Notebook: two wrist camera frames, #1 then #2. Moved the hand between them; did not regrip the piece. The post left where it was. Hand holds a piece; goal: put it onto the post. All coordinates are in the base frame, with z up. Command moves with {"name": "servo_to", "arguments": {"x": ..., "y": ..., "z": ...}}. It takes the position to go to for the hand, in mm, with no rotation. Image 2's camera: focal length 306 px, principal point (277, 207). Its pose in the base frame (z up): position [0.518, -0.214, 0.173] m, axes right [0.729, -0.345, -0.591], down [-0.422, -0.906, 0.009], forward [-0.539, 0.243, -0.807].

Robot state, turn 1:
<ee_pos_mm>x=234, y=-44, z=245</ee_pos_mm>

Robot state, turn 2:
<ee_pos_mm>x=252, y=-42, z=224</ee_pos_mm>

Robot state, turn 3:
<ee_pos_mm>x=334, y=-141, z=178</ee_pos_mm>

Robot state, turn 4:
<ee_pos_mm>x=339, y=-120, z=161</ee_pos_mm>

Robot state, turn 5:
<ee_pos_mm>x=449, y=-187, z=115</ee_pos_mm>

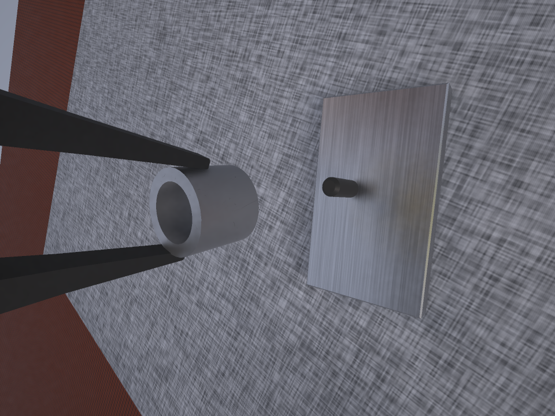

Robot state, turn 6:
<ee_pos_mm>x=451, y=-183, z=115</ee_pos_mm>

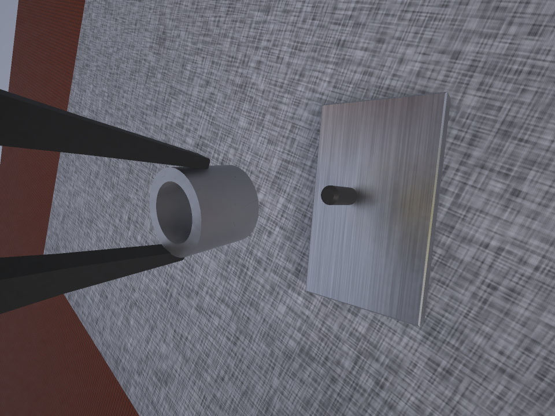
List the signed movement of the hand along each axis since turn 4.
x=112, y=-63, z=-46
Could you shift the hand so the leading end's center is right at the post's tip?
{"name": "servo_to", "arguments": {"x": 456, "y": -181, "z": 54}}
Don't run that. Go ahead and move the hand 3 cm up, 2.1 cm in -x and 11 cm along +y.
{"name": "servo_to", "arguments": {"x": 430, "y": -73, "z": 145}}
